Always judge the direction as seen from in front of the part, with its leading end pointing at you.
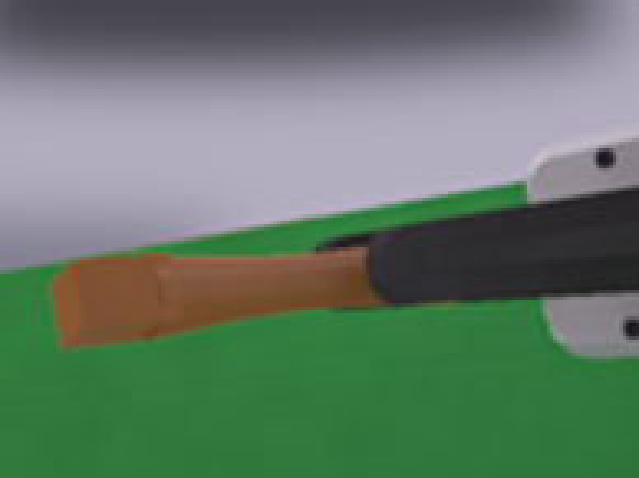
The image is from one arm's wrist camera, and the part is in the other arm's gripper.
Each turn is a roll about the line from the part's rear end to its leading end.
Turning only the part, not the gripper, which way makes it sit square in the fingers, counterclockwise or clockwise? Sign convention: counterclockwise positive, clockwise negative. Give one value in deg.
-16

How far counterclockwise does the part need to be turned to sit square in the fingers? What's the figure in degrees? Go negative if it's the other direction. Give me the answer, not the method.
-16
